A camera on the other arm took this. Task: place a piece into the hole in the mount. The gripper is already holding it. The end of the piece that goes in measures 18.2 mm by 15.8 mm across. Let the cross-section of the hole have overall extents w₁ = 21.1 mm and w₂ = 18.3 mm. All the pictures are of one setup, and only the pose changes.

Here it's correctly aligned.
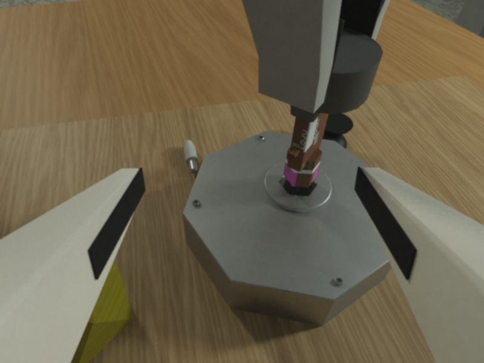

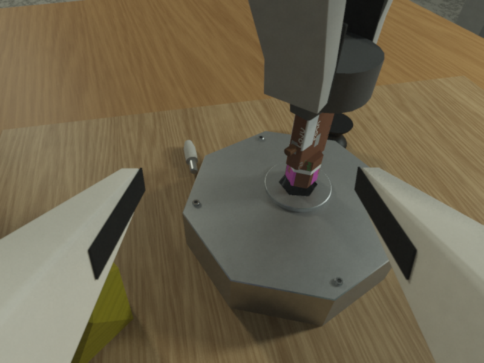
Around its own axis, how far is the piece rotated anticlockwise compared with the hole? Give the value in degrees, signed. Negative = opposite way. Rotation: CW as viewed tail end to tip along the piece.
-11

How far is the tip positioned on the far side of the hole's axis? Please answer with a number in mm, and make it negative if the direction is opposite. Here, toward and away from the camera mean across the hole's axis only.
2.2

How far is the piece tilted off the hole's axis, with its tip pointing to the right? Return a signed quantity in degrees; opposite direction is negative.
-1

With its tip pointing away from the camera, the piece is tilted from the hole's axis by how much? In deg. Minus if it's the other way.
-2
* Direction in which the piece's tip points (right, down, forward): [-0.05, 0.71, 0.70]

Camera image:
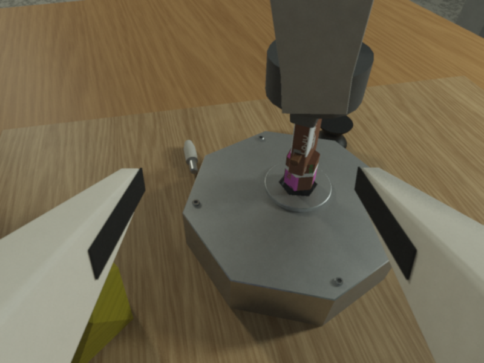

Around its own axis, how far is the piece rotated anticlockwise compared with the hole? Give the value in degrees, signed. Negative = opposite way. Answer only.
9

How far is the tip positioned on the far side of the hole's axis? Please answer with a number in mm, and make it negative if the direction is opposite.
0.4

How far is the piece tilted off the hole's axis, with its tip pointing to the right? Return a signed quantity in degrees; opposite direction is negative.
2
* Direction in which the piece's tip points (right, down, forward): [0.00, 0.70, 0.71]

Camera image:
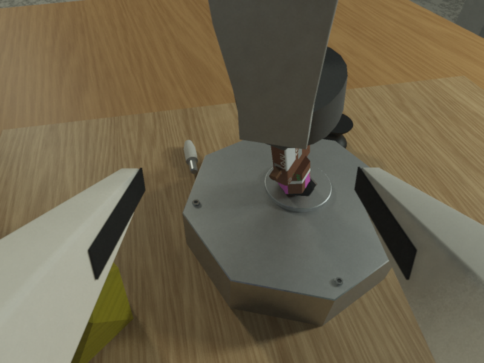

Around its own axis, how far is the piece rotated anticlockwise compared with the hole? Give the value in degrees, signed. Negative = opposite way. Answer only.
0

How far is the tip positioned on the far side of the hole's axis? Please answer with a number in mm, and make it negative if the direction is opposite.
-2.4

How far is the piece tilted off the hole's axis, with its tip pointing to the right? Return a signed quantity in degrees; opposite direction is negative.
7

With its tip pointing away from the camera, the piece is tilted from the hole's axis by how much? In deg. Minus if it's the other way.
13
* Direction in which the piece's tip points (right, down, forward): [0.15, 0.55, 0.82]

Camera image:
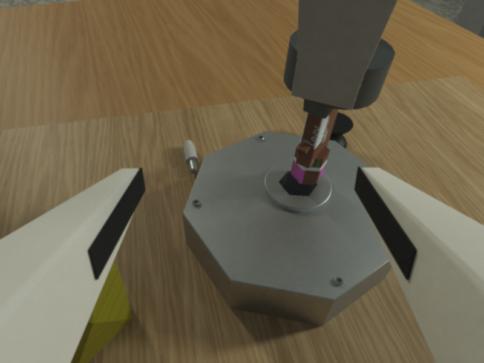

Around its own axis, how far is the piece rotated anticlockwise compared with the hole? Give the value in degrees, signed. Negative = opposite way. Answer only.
0

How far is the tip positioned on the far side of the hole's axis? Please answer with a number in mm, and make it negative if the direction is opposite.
4.5

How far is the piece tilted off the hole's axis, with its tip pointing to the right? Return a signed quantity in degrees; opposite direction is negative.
-2

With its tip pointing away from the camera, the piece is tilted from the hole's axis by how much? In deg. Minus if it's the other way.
-2
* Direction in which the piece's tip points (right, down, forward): [-0.07, 0.71, 0.70]

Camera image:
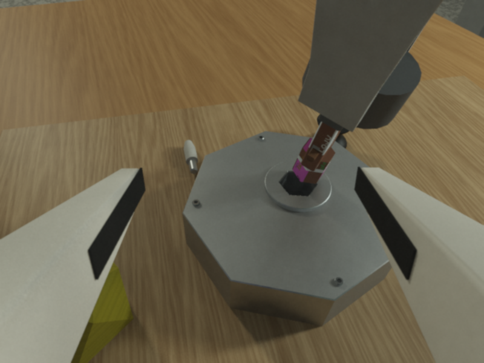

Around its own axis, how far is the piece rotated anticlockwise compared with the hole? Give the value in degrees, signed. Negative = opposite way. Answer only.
1

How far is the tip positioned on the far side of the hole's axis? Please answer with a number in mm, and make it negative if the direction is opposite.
5.3

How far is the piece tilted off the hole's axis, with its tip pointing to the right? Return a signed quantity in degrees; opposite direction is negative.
-10

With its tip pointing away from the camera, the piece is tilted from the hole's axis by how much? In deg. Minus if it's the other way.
5
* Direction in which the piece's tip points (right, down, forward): [-0.18, 0.58, 0.79]

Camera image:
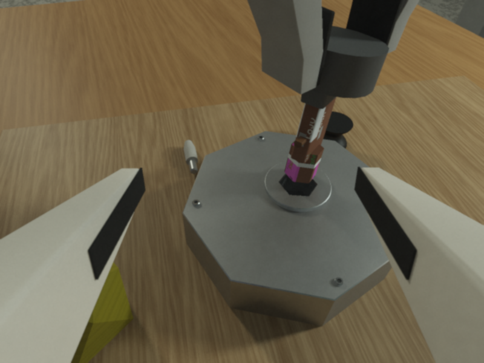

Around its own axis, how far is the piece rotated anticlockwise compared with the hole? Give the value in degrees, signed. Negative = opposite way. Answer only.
1

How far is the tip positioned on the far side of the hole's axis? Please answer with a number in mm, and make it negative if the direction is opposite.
4.3

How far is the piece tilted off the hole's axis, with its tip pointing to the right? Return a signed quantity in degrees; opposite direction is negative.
-3

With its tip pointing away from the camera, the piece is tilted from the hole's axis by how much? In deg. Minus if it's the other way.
-9
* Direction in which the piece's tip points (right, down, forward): [-0.13, 0.78, 0.61]
